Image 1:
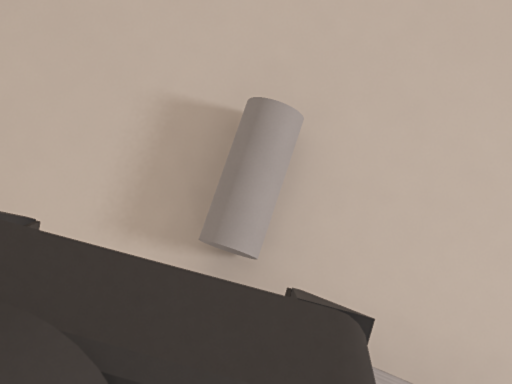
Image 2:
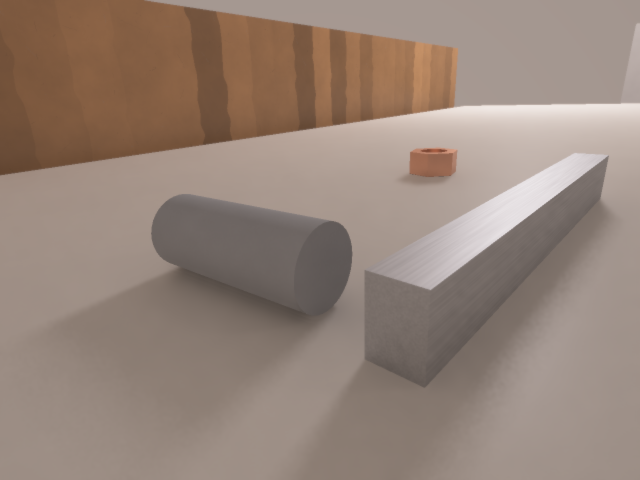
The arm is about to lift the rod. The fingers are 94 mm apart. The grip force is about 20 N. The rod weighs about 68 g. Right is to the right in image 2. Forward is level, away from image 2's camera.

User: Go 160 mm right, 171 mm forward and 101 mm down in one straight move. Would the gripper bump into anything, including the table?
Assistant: Yes
